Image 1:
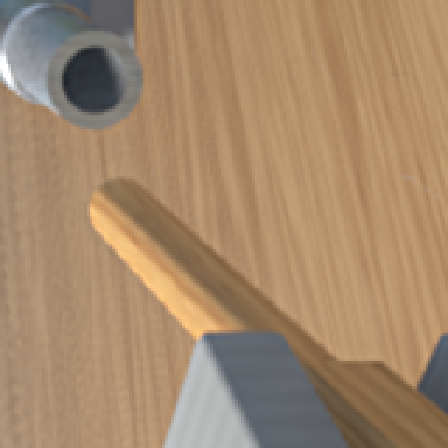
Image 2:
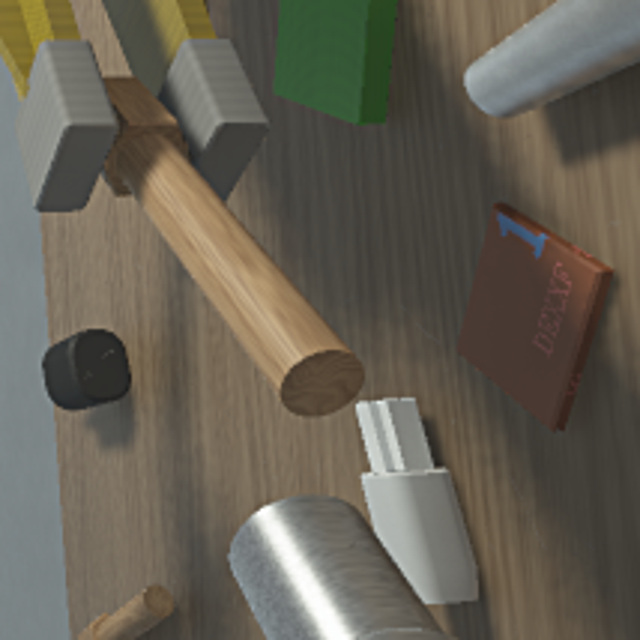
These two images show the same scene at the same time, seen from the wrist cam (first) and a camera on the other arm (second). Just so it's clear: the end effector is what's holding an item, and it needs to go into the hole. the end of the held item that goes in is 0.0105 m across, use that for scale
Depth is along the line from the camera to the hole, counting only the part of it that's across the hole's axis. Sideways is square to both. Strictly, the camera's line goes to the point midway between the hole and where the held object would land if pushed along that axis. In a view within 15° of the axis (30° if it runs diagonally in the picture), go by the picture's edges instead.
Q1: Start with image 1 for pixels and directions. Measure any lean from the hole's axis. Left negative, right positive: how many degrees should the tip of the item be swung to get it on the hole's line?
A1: -1.9°
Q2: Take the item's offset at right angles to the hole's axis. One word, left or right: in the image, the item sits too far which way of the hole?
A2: right
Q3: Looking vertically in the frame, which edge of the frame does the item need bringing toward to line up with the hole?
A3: The top edge
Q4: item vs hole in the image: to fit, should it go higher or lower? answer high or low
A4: high
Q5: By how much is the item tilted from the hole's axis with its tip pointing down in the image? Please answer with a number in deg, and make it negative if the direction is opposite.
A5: -1.3
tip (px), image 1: (120, 208)
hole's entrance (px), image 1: (94, 80)
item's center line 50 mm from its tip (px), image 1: (295, 382)
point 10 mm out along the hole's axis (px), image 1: (120, 95)
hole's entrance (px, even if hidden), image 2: (298, 547)
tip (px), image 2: (322, 384)
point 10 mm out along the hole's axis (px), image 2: (263, 488)
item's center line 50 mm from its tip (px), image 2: (164, 183)
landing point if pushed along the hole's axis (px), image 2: (349, 420)
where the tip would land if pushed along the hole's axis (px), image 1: (104, 194)
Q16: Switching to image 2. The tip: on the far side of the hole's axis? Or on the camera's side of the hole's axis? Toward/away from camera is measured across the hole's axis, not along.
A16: camera's side
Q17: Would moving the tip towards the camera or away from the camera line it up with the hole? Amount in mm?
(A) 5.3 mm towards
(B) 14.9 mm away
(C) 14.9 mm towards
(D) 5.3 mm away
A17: B
